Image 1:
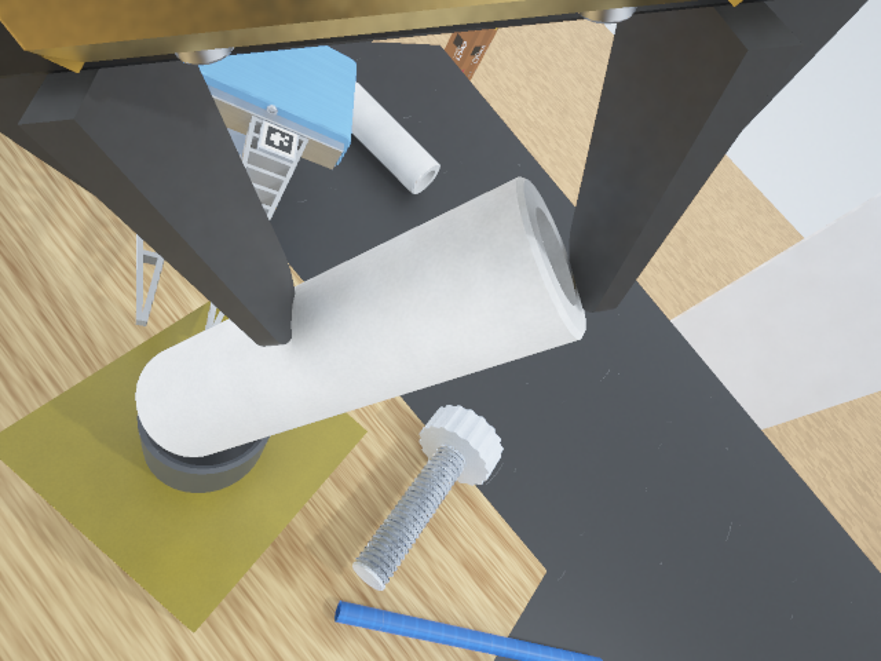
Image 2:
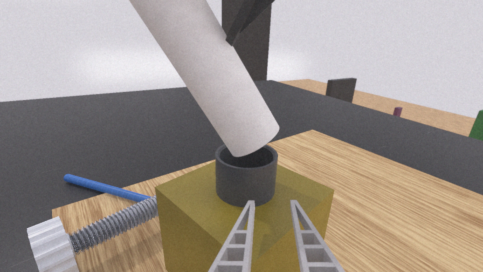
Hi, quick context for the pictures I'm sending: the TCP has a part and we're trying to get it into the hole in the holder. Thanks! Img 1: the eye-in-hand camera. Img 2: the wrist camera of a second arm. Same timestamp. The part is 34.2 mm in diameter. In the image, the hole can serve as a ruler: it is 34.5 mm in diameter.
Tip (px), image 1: [195, 399]
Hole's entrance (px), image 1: [211, 410]
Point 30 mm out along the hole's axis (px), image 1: [217, 372]
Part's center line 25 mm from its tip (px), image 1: [251, 377]
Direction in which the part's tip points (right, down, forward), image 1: [-0.85, 0.31, 0.42]
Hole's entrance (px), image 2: [246, 153]
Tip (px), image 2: [255, 139]
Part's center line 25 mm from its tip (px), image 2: [234, 106]
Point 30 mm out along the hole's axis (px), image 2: [248, 108]
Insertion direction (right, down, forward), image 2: [-0.03, 0.92, 0.39]
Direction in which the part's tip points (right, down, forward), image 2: [0.52, 0.81, 0.28]
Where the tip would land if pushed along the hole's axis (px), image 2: [254, 153]
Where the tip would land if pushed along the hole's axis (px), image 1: [194, 410]
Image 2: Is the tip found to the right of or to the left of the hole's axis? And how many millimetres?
5 mm right
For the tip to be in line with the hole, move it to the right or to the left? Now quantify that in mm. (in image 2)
5 mm left
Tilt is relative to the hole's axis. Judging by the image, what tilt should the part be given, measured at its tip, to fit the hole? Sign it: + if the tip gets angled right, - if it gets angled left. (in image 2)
-33°
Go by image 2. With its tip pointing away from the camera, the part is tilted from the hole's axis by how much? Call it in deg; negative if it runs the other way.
-2
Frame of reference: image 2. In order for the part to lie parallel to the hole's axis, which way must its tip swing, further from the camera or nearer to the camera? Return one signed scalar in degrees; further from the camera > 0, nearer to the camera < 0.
+2
